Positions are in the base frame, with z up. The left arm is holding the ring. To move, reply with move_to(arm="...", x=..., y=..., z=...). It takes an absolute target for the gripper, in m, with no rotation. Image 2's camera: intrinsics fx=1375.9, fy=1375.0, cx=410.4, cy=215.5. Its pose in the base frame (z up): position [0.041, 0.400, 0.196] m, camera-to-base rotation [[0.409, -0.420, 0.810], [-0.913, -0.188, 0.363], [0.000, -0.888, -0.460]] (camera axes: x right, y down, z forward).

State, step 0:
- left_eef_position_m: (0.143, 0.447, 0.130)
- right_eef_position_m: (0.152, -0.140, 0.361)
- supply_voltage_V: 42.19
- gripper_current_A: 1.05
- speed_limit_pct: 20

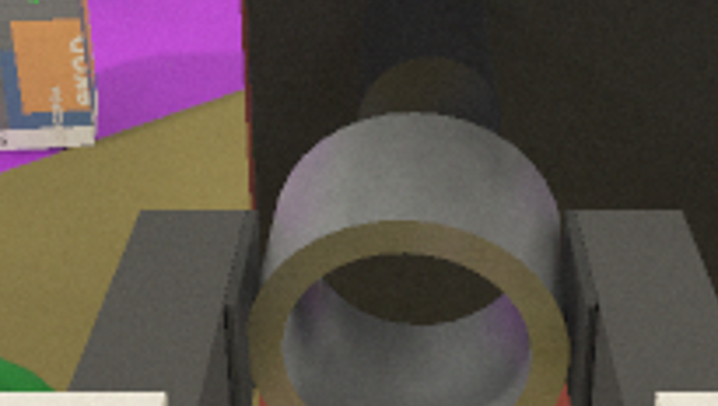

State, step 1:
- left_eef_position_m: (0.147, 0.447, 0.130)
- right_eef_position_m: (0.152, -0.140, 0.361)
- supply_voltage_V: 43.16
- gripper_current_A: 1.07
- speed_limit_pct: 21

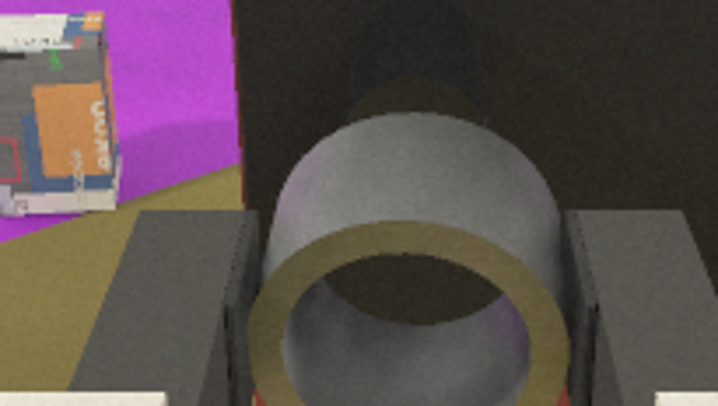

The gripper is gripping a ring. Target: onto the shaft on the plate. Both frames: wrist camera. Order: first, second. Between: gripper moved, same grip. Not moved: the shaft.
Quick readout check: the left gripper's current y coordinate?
0.447
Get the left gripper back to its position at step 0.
move_to(arm="left", x=0.143, y=0.447, z=0.130)
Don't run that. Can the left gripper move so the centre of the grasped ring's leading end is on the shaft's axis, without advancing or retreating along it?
move_to(arm="left", x=0.147, y=0.447, z=0.135)
